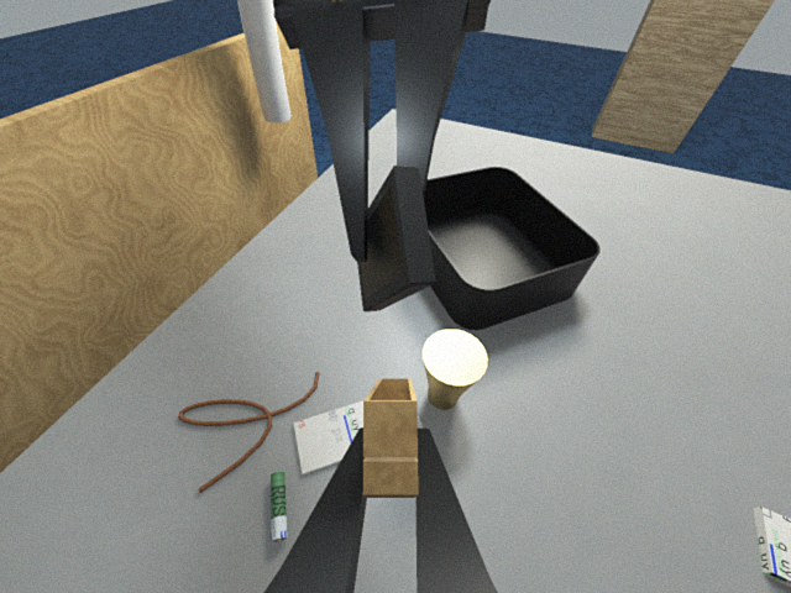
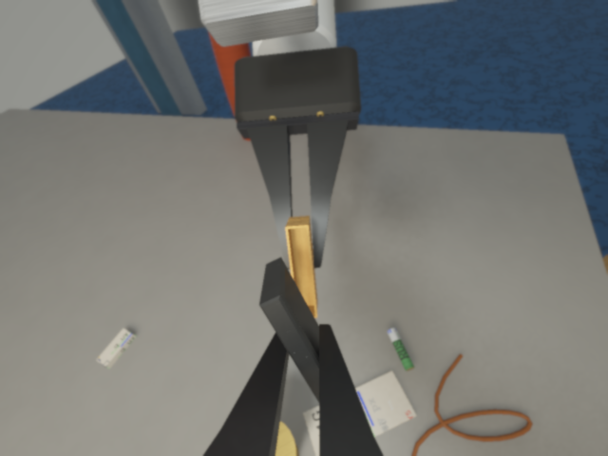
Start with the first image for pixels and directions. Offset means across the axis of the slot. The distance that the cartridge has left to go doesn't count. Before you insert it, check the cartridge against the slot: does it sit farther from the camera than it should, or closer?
Farther

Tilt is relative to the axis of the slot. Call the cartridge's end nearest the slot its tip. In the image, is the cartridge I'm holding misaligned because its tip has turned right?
Yes

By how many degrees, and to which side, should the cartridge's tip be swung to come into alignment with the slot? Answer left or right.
7.0 degrees, left
